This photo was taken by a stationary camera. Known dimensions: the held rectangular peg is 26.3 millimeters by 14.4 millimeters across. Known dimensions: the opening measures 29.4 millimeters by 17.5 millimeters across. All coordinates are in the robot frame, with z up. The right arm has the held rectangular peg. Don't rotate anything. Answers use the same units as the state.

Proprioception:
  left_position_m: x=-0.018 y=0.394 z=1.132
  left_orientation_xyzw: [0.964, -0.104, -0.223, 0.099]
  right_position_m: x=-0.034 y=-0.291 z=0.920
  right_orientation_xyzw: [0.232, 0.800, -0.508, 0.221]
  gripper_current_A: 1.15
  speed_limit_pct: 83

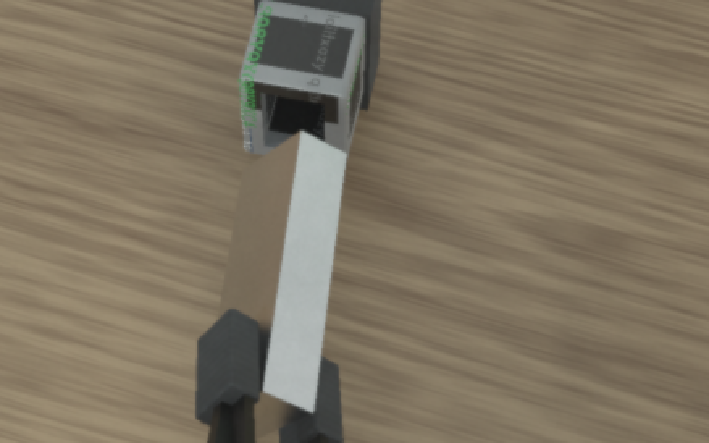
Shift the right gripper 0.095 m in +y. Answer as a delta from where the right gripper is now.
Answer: x=0.000 y=0.095 z=0.000
